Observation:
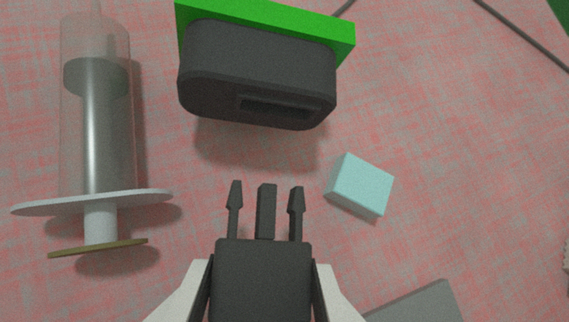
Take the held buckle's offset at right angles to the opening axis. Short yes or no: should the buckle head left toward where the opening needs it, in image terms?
No

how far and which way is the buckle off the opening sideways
2 mm left

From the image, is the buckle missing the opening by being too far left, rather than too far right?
Yes
